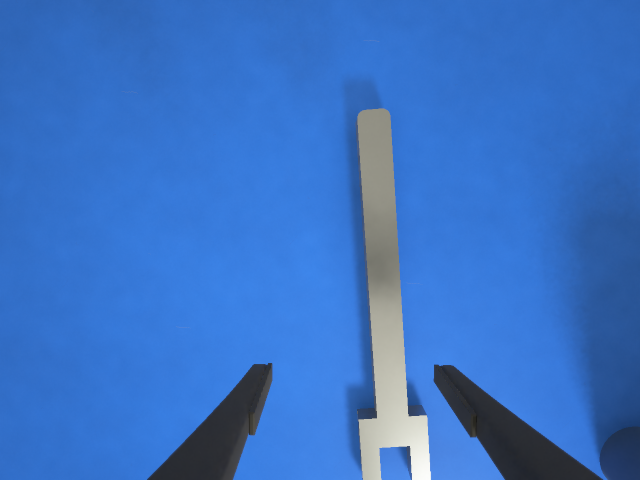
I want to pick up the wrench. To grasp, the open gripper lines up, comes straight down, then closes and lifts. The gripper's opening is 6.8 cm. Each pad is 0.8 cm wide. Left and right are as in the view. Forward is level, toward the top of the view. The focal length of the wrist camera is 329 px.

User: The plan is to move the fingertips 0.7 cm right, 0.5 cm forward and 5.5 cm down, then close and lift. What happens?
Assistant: The fingers miss it, and close on air.

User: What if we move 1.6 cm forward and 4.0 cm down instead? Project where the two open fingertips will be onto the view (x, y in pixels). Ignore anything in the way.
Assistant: [284, 307] and [409, 307]

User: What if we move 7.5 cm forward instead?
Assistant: [270, 193] and [438, 193]

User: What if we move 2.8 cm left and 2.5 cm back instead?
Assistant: [207, 427] and [365, 429]

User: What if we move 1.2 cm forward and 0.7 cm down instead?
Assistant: [274, 338] and [429, 339]
